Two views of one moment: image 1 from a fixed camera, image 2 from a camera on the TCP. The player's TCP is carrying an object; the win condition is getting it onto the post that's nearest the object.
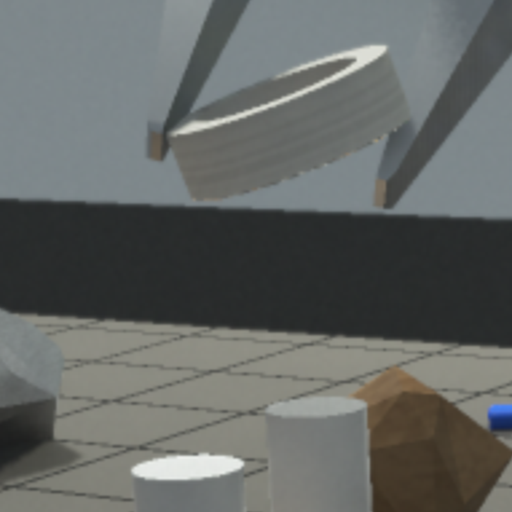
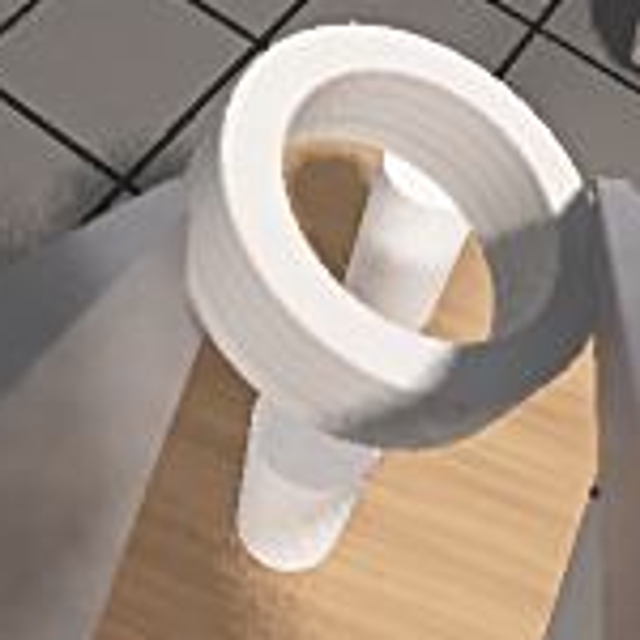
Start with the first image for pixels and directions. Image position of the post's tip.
(316, 406)

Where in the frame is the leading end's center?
(302, 155)

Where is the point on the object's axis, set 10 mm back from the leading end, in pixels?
(279, 97)

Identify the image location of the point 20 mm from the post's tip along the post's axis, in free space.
(309, 284)

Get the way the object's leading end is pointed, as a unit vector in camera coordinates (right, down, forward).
[0.35, 0.92, 0.17]

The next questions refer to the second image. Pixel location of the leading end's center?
(367, 261)

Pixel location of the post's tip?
(317, 426)

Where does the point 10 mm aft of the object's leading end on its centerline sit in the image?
(419, 206)

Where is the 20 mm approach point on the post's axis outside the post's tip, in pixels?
(337, 363)

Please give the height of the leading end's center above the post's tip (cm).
4.10 cm

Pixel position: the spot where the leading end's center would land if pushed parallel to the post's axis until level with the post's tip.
(318, 416)

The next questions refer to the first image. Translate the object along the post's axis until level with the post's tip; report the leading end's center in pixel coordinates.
(314, 408)

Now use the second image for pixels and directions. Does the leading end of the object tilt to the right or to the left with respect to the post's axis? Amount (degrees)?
left, 16 deg

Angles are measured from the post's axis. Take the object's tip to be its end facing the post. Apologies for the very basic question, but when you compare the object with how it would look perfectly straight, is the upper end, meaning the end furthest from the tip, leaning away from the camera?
Yes

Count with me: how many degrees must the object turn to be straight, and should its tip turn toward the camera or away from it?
9 degrees, away from the camera.

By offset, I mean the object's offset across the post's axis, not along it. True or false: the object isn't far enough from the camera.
False

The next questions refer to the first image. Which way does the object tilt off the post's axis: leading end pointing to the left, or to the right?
right

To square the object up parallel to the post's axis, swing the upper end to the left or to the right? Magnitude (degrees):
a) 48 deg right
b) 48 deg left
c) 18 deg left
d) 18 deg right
d
